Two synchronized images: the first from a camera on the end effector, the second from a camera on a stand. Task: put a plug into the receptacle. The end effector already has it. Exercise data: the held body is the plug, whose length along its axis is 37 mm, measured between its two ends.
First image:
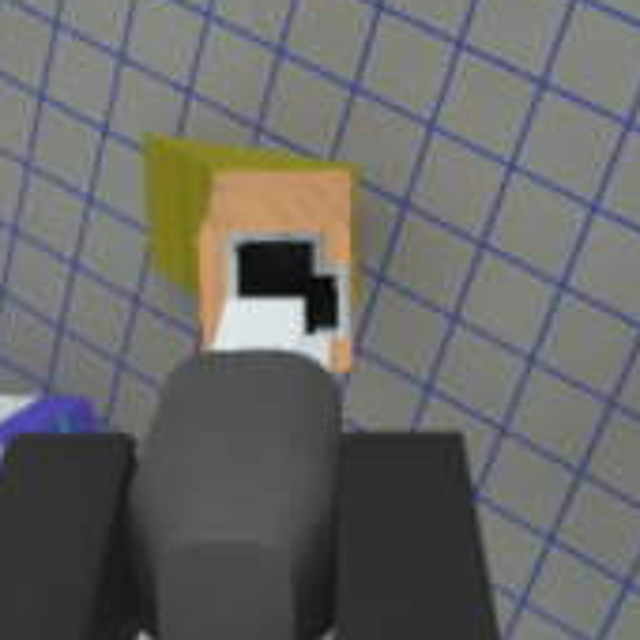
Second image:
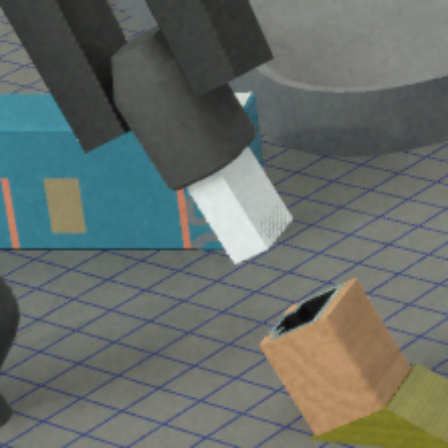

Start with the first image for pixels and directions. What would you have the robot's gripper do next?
It's lined up and straight, so guide it straight in.

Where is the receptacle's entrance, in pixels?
(276, 302)

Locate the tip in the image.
(266, 361)

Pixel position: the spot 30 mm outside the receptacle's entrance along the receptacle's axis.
(251, 456)

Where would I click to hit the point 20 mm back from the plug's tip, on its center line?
(248, 474)

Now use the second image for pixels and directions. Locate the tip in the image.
(265, 242)

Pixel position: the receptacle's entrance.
(308, 311)

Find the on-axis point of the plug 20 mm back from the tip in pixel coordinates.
(198, 135)

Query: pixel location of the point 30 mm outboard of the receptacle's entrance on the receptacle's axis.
(209, 152)

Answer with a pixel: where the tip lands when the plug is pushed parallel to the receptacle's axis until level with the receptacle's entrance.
(307, 311)

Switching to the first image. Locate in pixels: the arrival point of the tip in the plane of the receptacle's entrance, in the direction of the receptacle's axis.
(276, 301)
